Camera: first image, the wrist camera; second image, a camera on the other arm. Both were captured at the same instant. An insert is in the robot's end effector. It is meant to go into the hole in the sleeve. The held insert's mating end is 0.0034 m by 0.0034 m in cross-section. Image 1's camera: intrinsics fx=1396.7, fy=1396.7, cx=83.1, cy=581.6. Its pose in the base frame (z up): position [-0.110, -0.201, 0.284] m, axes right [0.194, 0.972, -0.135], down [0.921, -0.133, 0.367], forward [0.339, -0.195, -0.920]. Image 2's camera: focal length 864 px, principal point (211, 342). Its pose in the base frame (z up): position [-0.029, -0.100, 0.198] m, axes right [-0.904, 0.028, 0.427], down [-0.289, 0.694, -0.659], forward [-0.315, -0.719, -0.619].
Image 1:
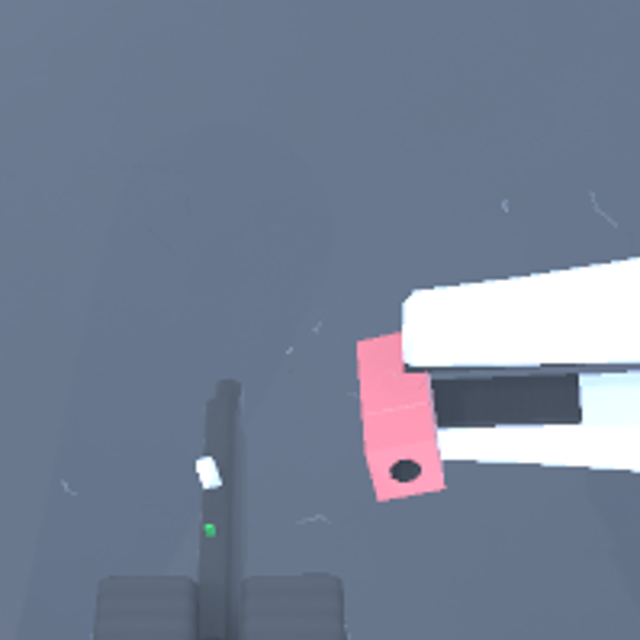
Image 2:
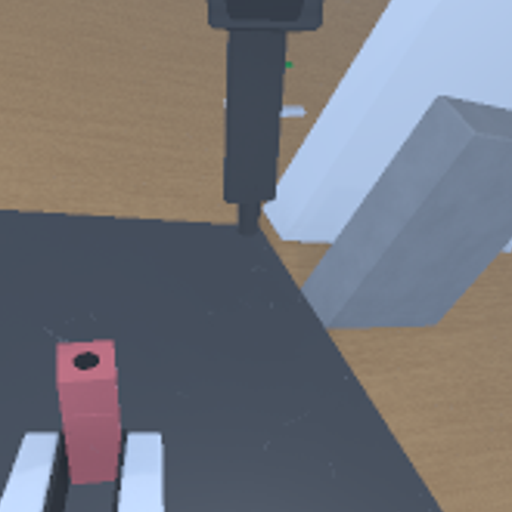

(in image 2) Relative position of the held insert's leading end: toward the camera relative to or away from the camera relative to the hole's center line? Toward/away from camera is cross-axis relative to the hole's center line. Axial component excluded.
Away
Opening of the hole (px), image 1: (405, 471)
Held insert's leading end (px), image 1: (227, 390)
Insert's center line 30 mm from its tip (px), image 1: (222, 578)
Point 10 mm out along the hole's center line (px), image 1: (411, 524)
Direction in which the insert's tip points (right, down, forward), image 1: [0.09, -0.72, 0.69]
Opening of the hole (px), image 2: (86, 360)
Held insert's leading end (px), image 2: (247, 230)
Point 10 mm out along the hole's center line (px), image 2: (80, 310)
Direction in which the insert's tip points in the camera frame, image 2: [-0.01, 0.75, 0.66]
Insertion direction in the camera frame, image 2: [-0.01, 0.75, 0.66]
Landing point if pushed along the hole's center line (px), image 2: (244, 284)
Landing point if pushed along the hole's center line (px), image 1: (229, 333)
